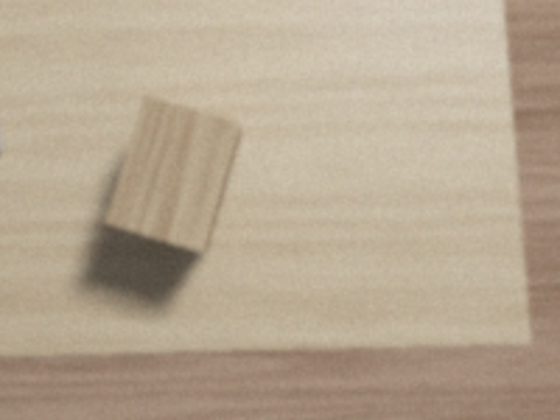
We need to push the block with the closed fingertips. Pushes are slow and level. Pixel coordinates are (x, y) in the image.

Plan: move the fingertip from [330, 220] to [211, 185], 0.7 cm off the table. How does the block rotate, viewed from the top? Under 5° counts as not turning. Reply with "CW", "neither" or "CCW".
neither
